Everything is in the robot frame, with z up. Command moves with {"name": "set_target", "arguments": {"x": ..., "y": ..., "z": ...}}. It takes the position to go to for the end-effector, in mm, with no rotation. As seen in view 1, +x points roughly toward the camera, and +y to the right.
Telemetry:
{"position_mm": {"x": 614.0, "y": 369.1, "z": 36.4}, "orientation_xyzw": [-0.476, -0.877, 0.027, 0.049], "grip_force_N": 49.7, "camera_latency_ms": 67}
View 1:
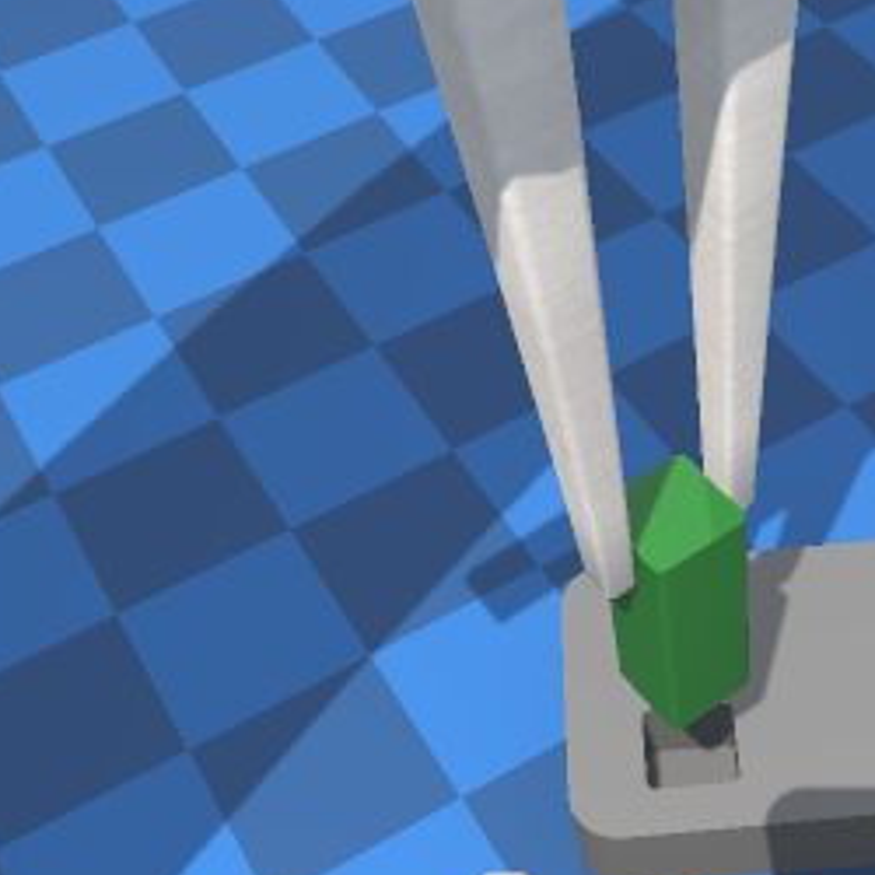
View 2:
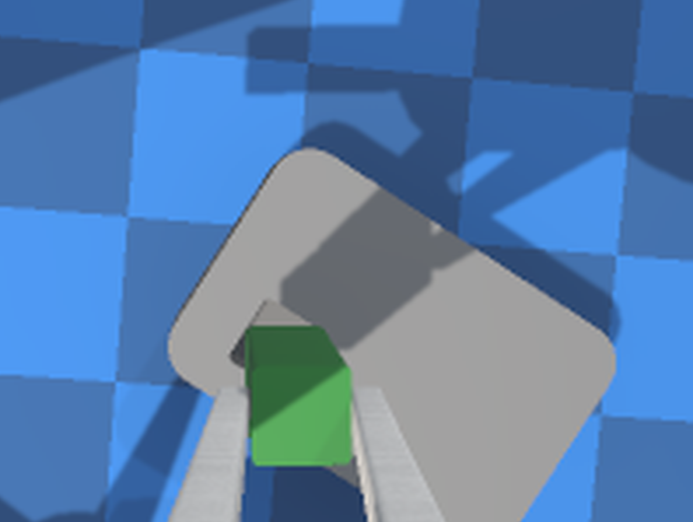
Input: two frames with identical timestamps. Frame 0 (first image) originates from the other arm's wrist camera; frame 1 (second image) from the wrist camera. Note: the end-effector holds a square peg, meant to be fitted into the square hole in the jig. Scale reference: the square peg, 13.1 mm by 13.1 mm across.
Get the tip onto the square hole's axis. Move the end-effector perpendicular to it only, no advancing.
{"name": "set_target", "arguments": {"x": 614.1, "y": 369.0, "z": 36.4}}
